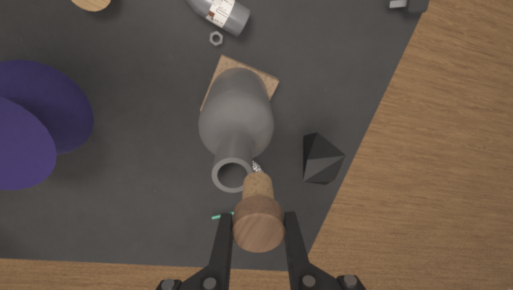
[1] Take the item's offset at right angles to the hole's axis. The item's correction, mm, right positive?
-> -15.6 mm
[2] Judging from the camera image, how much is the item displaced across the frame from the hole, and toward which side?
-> 15.6 mm toward the right
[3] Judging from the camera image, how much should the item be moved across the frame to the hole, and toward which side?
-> 15.6 mm toward the left
